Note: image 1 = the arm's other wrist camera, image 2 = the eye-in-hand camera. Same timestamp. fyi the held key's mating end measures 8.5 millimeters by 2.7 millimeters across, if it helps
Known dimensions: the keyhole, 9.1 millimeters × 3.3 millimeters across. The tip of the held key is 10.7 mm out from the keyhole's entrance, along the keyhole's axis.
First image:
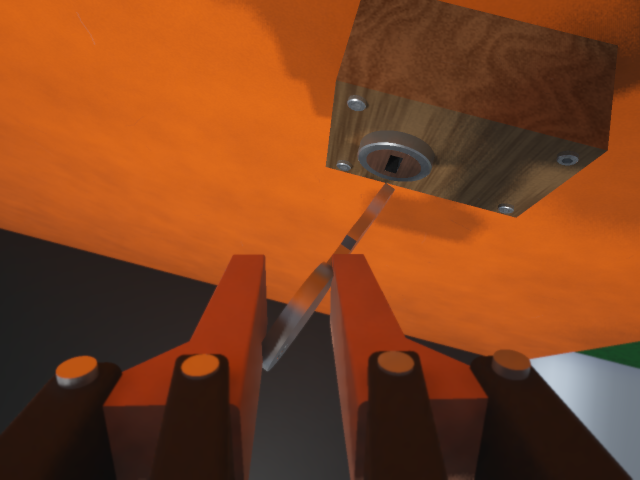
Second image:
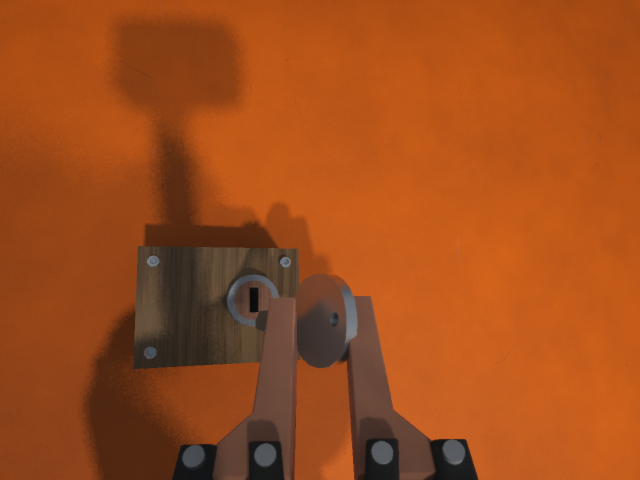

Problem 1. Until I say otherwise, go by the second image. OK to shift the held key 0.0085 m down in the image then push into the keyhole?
No. That move goes the wrong way. Tilt the held key's back end 20° left and 3° down in the image, pivoting on its tip. Move the held key 0.0085 m up in the image. Then slide it straight in.
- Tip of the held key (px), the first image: [389, 187]
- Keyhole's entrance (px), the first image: [393, 164]
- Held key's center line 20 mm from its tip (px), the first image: [341, 254]
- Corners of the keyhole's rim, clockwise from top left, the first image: [390, 154], [403, 158], [396, 173], [384, 170]
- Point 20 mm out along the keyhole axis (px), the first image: [375, 234]
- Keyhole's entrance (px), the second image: [253, 299]
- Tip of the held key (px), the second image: [259, 323]
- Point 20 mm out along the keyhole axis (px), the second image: [262, 298]
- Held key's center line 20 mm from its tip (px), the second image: [290, 321]
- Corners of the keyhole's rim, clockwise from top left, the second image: [249, 287], [258, 287], [258, 312], [249, 312]
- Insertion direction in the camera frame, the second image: [-0.28, 0.15, 0.95]
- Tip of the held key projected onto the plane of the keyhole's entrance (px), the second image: [254, 323]
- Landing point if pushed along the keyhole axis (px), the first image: [399, 148]
